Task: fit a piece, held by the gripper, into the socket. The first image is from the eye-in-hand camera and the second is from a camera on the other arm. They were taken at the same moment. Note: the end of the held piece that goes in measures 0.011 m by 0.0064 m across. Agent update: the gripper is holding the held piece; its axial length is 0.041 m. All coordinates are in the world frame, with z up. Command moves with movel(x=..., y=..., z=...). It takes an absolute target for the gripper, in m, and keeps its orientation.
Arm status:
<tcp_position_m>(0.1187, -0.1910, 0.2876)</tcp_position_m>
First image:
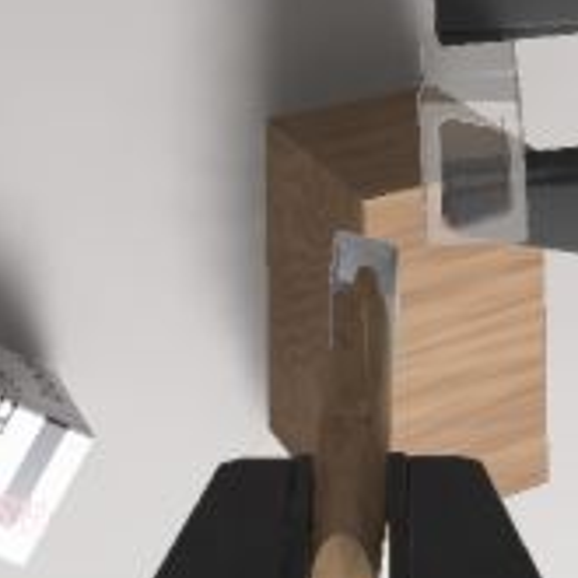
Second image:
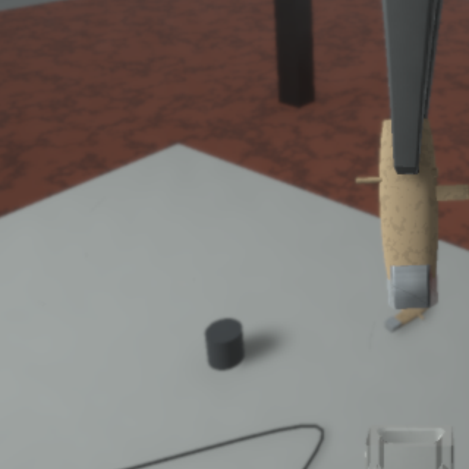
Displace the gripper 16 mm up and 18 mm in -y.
movel(x=0.1187, y=-0.2090, z=0.3036)
